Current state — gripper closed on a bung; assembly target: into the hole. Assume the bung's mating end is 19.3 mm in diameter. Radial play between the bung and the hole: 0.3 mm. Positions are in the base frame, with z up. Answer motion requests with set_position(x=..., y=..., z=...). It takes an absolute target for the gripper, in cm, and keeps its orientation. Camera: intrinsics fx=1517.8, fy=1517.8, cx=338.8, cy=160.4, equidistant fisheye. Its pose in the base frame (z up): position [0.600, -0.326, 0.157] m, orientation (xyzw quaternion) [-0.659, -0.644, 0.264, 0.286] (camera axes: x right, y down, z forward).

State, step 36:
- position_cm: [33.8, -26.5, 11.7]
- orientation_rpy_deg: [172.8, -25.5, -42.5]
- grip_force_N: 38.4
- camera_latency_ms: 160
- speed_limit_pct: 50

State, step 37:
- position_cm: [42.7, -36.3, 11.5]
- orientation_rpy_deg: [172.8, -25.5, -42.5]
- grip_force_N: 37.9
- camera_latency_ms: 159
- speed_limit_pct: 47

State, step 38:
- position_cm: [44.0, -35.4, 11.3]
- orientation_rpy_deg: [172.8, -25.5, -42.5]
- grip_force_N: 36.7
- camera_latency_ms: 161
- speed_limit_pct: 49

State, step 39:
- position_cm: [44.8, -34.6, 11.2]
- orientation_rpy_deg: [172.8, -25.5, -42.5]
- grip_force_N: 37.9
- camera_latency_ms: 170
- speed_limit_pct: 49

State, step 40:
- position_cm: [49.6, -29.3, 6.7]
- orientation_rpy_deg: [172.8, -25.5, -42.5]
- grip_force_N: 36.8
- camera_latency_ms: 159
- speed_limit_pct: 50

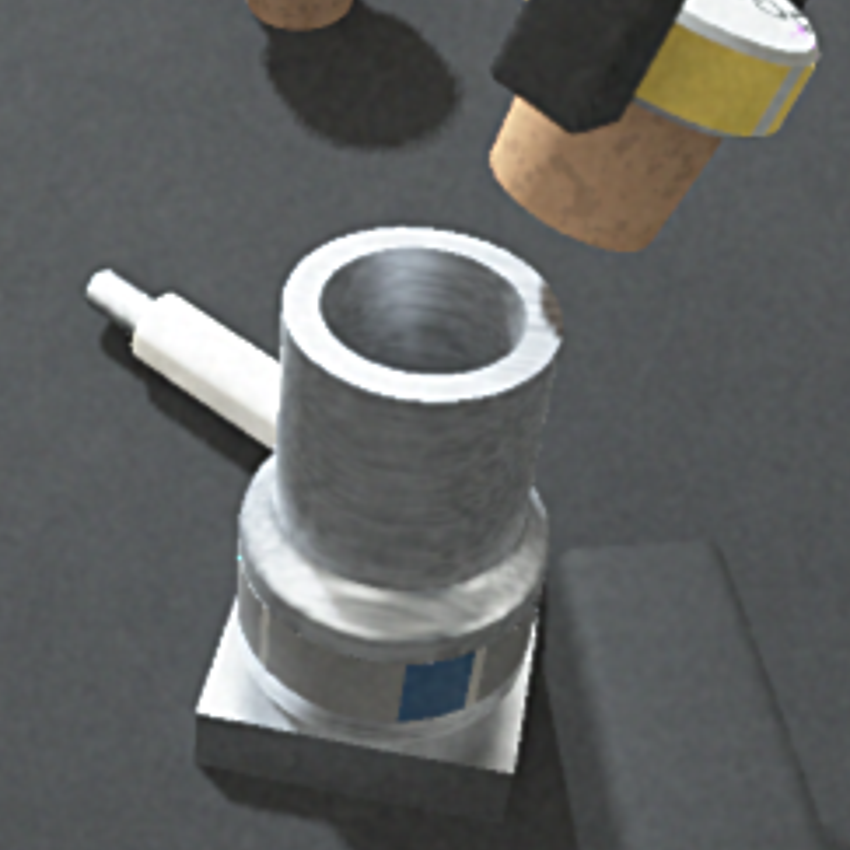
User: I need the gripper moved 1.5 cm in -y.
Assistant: set_position(x=49.6, y=-30.8, z=6.7)
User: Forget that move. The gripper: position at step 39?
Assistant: [44.8, -34.6, 11.2]
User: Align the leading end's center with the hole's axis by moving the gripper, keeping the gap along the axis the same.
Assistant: set_position(x=50.4, y=-30.7, z=6.9)
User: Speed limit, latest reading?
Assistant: 50%
